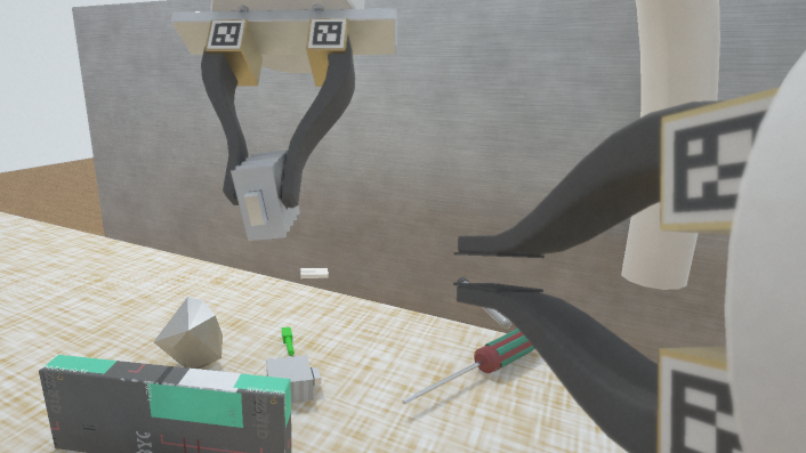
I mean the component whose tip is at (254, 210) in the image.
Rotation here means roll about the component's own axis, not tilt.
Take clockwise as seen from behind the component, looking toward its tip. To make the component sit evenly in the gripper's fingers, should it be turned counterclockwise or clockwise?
counterclockwise
